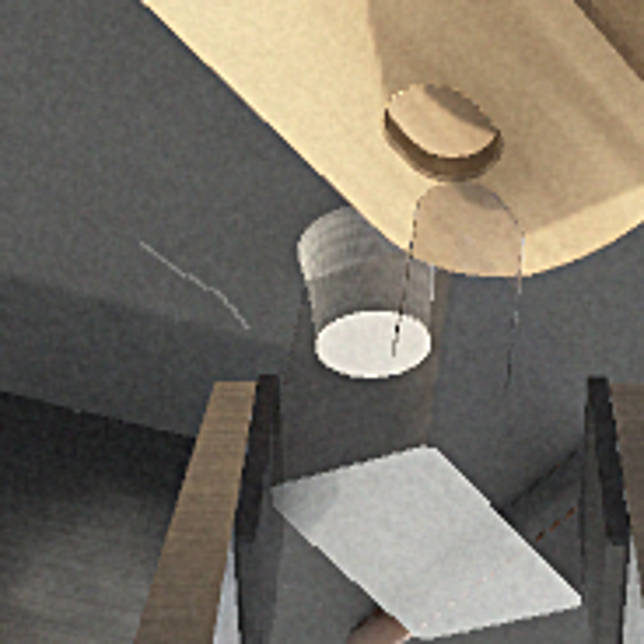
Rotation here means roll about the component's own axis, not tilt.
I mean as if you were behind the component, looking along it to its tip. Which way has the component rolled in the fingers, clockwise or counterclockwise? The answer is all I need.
counterclockwise

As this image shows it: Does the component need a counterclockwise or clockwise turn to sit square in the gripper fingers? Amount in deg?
clockwise, 32°
